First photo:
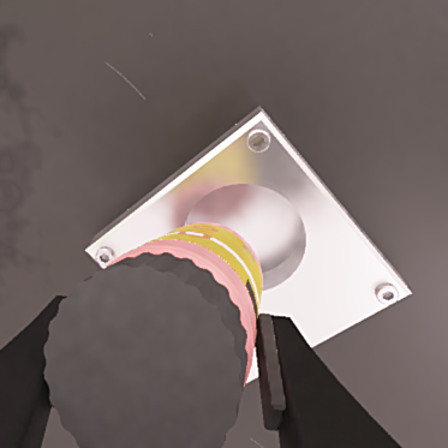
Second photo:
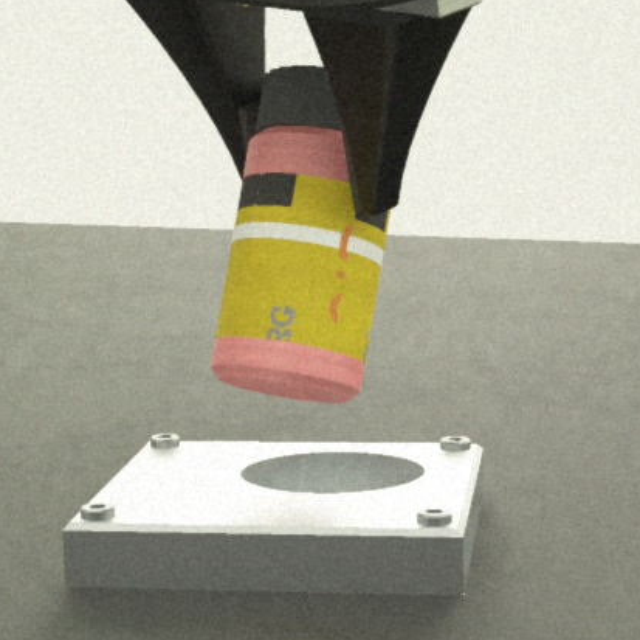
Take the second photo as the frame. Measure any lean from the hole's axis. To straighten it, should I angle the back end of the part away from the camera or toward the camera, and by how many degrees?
Toward the camera, 18 degrees

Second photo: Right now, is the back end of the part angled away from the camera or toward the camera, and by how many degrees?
Away from the camera, 18 degrees

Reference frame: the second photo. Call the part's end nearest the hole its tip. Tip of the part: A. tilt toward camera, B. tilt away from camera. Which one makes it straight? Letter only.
B

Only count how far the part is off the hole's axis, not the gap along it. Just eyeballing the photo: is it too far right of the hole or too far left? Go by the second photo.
It's too far left.

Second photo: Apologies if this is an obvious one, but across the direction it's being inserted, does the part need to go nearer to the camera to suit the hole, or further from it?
nearer

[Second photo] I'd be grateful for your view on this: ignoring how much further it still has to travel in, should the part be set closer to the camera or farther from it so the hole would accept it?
closer

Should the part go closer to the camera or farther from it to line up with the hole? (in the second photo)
Closer

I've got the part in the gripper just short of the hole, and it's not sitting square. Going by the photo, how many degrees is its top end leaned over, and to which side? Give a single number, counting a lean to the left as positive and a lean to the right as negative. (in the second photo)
-11°
